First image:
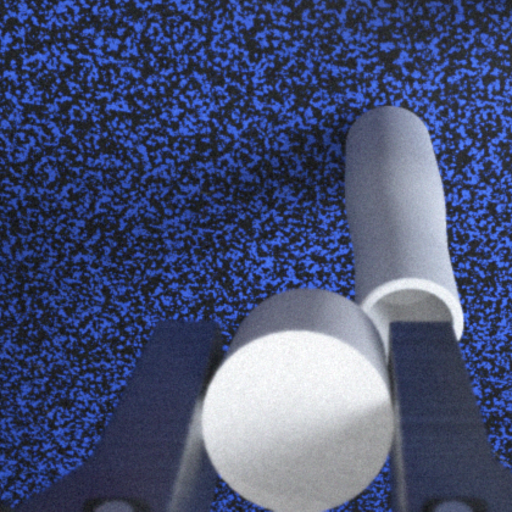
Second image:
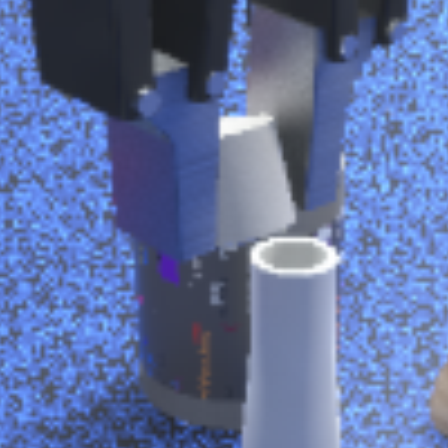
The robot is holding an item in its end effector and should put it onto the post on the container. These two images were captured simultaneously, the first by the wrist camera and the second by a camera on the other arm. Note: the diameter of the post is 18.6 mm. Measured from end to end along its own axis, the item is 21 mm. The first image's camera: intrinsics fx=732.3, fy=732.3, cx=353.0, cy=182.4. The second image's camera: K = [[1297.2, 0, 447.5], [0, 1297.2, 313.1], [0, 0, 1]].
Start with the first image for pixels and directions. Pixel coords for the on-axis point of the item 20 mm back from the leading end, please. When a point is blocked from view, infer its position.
(298,420)
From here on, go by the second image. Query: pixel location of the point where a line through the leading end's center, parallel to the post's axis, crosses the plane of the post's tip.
(236,278)
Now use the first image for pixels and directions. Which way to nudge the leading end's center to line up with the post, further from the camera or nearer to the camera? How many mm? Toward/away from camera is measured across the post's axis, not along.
Further, 1 mm
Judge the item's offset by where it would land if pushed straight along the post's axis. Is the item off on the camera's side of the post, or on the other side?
the camera's side
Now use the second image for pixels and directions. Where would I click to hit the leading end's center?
(235,231)
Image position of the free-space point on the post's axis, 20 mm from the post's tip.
(295,167)
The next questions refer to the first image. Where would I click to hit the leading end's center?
(308,364)
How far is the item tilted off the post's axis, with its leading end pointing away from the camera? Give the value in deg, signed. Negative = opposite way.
18
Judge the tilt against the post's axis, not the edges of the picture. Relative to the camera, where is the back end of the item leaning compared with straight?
Toward the camera
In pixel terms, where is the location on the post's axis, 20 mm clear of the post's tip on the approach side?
(418,407)
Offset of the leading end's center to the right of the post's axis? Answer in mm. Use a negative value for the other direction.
-17
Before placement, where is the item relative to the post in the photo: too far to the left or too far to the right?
It's too far to the left.
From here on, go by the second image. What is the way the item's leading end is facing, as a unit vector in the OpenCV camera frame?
[0.17, 0.94, 0.29]
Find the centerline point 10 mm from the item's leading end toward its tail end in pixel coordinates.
(224,183)
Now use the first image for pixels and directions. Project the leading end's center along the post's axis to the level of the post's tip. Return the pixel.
(311,324)
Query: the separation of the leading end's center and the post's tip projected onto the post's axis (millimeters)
11 mm
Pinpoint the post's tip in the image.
(409,326)
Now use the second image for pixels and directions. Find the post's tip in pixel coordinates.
(294,254)
